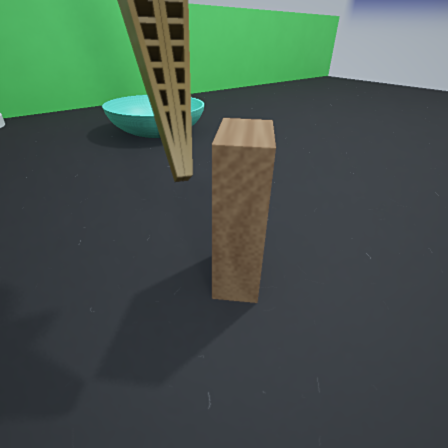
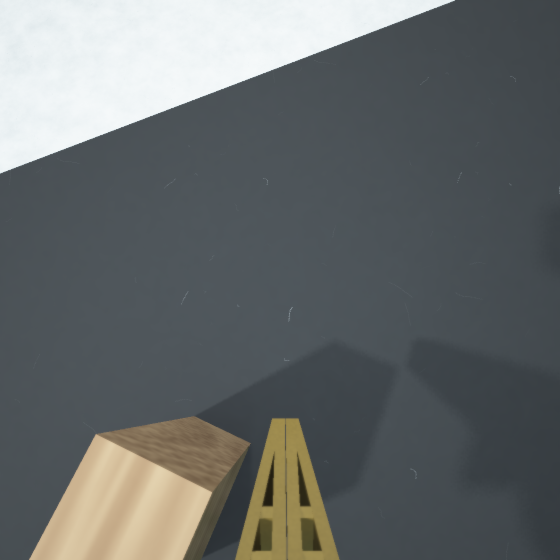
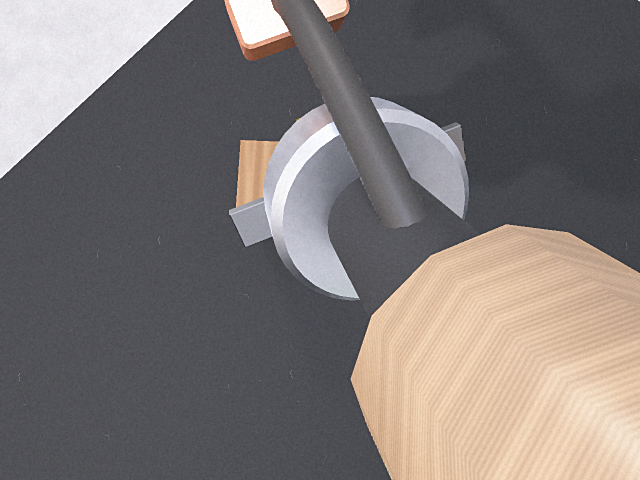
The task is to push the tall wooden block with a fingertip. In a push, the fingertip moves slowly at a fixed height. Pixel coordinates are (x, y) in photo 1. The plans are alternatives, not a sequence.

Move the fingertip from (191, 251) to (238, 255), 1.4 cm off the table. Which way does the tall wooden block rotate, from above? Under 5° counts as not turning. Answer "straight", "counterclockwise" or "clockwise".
clockwise

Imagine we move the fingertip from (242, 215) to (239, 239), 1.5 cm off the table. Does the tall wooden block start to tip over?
No.

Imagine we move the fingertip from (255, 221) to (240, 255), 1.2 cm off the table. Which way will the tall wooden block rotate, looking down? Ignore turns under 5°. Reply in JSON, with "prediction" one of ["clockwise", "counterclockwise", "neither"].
{"prediction": "neither"}
